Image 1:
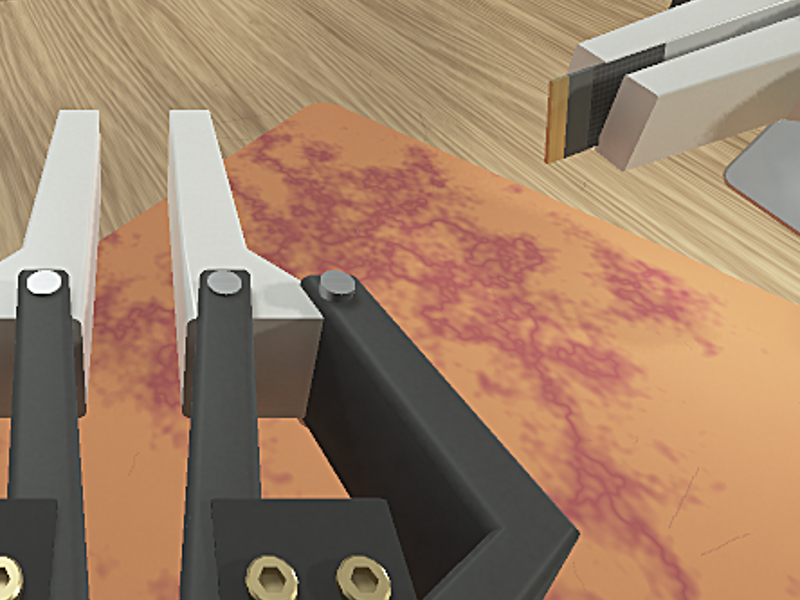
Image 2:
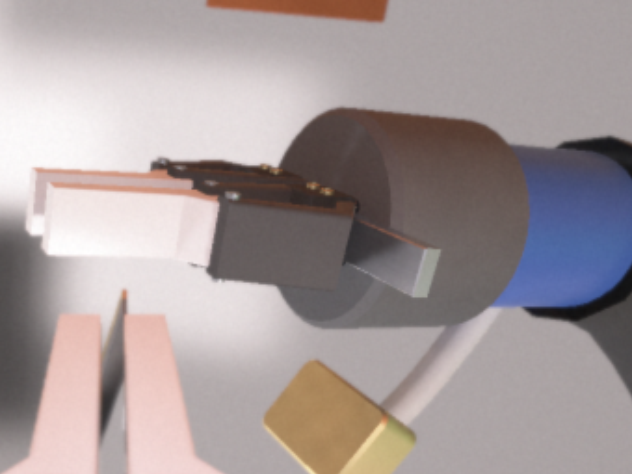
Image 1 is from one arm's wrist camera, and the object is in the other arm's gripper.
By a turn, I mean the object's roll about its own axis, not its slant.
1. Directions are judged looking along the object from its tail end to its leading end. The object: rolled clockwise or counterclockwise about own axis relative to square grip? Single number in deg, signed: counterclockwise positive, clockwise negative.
-15
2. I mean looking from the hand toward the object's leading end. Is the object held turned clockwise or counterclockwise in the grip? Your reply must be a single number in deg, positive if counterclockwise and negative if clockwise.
-15
